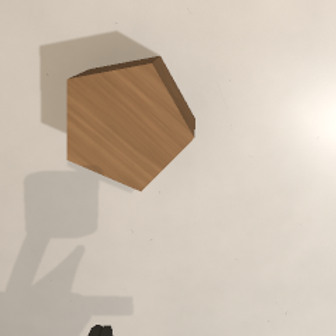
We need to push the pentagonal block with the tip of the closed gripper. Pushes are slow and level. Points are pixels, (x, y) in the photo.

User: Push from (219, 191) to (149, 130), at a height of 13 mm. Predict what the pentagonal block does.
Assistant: It slides along with almost no turn.
